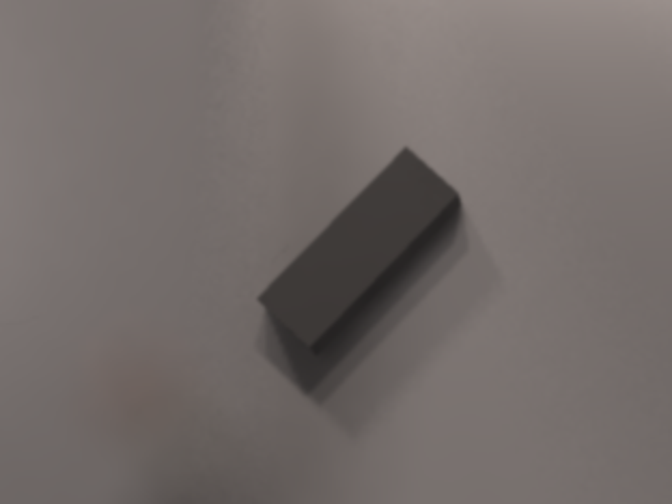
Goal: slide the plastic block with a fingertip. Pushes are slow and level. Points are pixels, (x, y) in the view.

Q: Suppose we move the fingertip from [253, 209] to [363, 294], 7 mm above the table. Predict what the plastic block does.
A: It slides, and turns counterclockwise by about 40° (seen from above).
